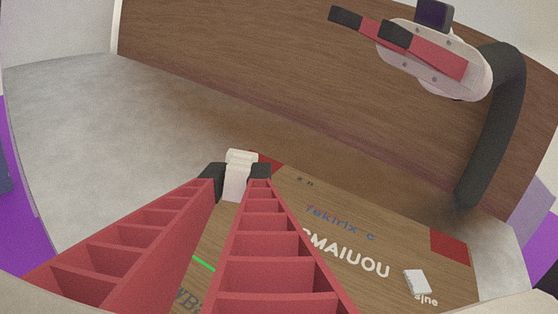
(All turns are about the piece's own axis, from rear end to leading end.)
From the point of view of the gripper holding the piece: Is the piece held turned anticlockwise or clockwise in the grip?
Clockwise
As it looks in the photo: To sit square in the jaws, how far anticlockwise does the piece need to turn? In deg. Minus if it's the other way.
12
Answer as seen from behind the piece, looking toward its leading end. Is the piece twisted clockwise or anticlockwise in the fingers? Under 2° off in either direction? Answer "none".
Clockwise
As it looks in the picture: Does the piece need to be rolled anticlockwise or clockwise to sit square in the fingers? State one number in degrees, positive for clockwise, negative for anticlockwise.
-12
